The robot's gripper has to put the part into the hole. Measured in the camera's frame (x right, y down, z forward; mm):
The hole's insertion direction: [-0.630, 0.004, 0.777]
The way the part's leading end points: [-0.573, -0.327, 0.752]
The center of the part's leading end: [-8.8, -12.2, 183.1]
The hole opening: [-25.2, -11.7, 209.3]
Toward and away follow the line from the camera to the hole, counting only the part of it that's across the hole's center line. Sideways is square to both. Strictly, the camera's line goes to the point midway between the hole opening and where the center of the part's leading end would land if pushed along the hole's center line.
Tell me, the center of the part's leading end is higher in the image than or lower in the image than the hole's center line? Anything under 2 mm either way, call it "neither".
neither
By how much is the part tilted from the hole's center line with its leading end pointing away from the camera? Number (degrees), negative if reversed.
4.0
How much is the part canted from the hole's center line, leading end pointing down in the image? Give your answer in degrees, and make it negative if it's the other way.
-19.0
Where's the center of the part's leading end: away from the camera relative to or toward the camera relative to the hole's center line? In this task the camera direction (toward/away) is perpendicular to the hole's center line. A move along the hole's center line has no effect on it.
Toward
